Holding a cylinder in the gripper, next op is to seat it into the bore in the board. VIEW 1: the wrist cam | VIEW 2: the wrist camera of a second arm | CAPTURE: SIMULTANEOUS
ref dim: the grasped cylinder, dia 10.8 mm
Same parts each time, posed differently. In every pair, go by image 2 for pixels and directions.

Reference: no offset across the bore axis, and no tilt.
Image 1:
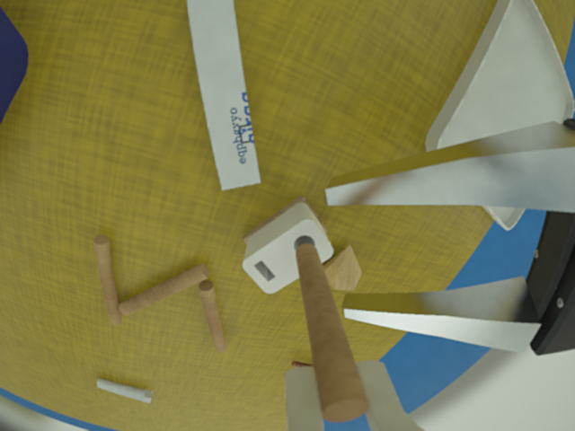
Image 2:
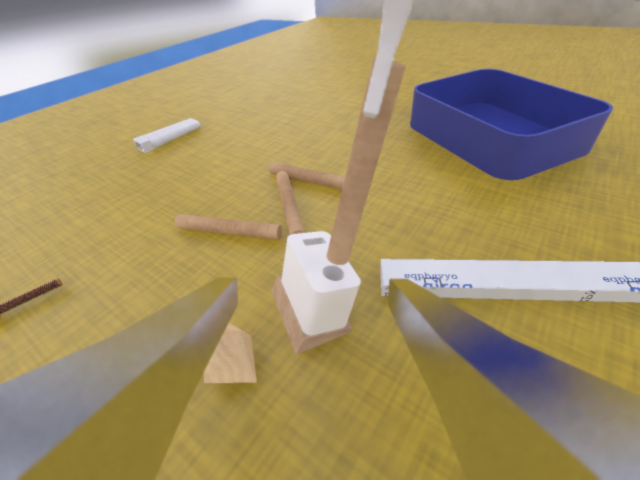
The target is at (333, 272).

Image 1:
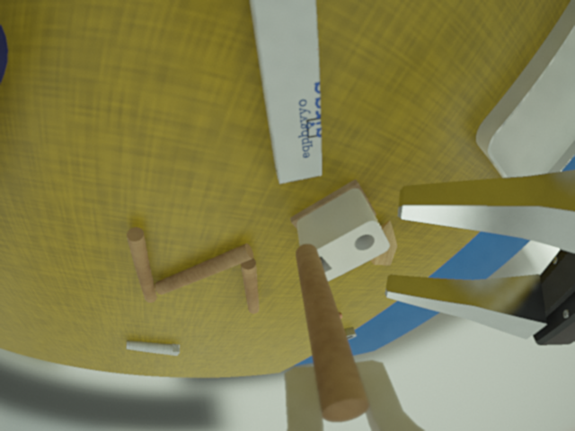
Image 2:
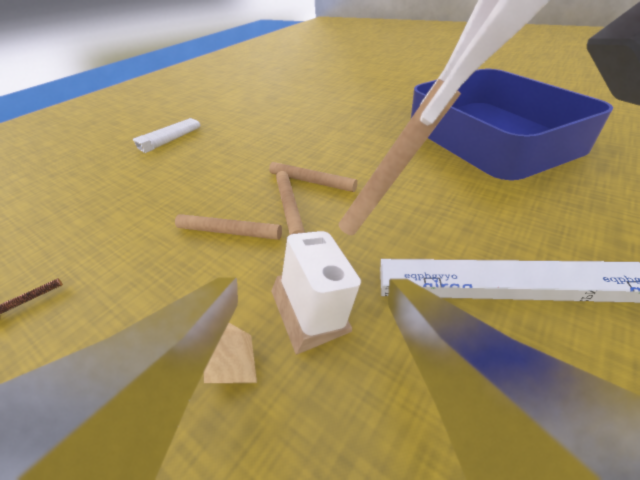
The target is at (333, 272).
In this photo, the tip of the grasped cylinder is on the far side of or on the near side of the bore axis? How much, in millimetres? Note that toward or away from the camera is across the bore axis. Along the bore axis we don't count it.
31.1 mm to the far side
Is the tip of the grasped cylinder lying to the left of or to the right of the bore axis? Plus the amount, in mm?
0.8 mm right
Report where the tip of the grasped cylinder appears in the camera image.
(347, 228)
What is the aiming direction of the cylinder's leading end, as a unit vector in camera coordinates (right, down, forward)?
[-0.46, 0.68, 0.58]

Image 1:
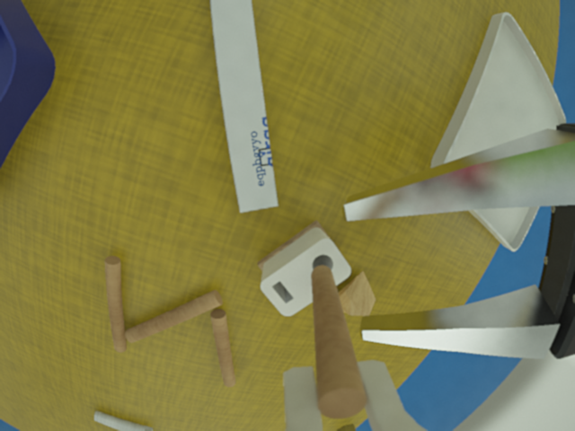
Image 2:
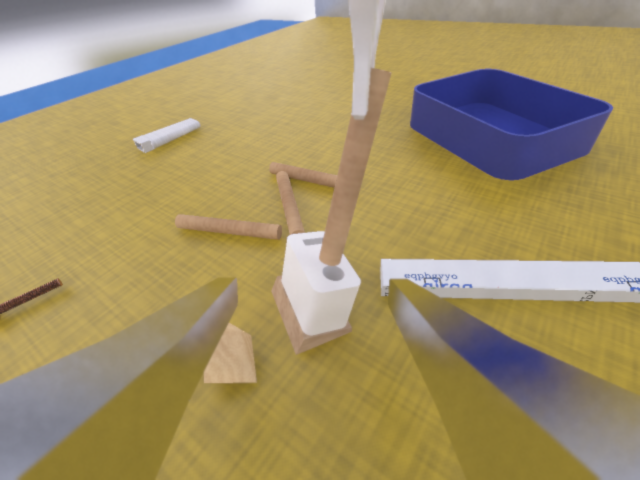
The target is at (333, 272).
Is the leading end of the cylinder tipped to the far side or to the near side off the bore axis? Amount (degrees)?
6° to the near side
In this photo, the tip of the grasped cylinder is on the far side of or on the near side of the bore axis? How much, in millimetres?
1.6 mm to the far side
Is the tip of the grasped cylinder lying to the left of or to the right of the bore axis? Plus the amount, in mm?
3.4 mm left
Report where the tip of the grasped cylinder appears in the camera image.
(329, 259)
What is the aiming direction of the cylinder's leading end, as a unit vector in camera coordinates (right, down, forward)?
[-0.19, 0.84, 0.50]
